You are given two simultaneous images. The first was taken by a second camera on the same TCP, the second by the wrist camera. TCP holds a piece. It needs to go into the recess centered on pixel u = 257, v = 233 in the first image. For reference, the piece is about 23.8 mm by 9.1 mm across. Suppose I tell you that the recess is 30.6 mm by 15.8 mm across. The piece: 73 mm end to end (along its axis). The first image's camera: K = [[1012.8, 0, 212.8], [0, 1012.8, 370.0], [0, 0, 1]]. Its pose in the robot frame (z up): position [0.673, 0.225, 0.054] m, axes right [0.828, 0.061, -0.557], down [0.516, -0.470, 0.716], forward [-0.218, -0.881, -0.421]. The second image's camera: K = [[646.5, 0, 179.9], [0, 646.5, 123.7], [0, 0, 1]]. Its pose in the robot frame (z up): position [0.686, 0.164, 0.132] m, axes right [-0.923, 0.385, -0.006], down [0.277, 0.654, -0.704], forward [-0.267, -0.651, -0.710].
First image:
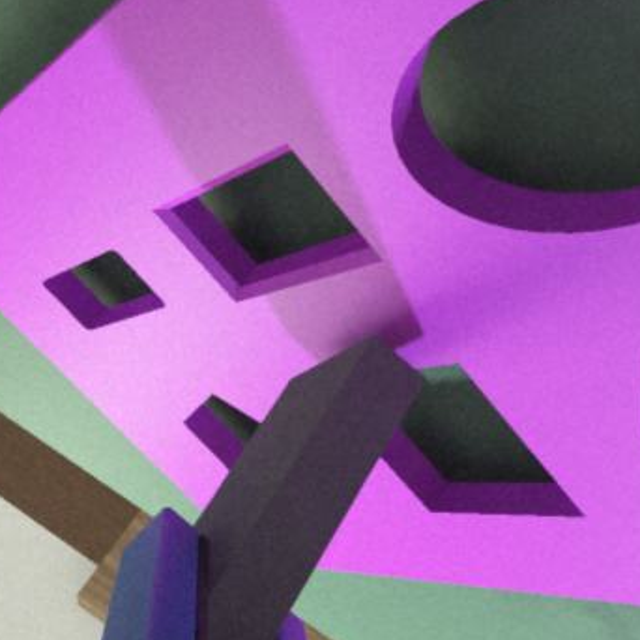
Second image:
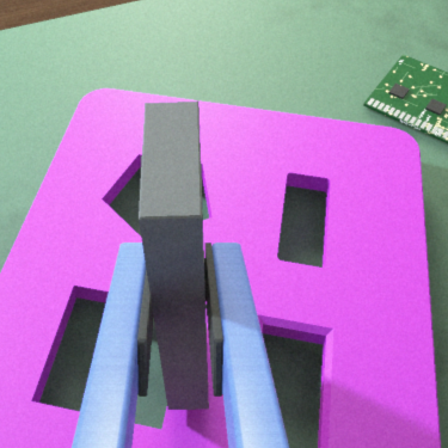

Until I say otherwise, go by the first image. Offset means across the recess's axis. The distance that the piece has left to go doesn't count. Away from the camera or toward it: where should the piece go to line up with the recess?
Toward it

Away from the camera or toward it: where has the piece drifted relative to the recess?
Away from it

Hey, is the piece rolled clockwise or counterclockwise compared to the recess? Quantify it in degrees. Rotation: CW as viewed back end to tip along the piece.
12° counterclockwise

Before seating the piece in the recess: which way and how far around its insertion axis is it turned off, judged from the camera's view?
counterclockwise 12°

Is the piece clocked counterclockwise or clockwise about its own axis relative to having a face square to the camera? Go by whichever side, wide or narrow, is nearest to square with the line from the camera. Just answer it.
clockwise
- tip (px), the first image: (354,377)
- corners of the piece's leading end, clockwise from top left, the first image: (291,377), (374,332), (426,377), (336,415)
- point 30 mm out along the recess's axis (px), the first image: (124,397)
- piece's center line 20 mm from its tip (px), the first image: (283,490)
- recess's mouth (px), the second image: (289,386)
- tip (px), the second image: (188,358)
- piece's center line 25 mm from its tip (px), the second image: (183,306)
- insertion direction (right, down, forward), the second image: [0.01, 0.70, 0.71]
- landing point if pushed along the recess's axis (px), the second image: (188,364)
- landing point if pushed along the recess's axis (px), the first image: (365,360)
